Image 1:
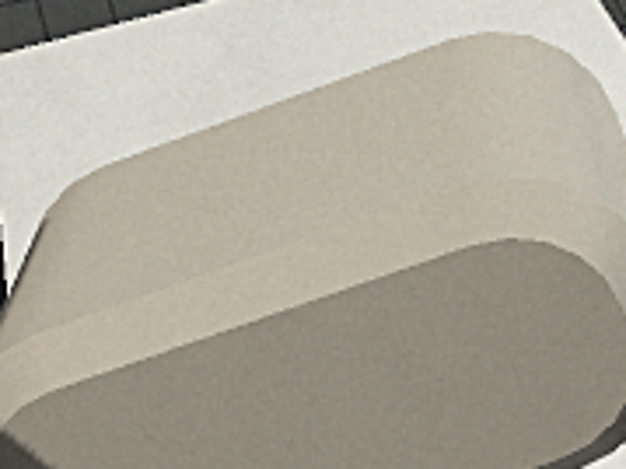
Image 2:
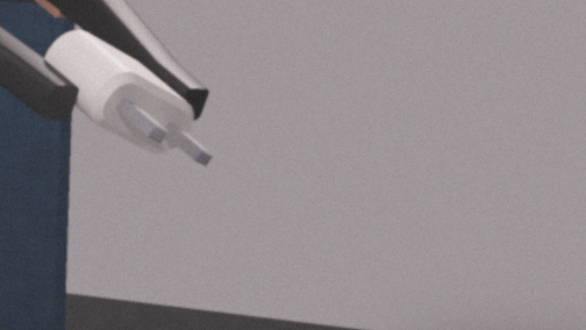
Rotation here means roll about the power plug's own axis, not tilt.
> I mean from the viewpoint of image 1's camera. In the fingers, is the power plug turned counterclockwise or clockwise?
counterclockwise
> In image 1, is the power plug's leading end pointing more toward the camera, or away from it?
away
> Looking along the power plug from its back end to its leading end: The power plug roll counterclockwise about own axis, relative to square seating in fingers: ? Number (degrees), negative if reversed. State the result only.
21
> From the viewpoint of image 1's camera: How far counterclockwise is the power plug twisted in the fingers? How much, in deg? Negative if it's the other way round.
21
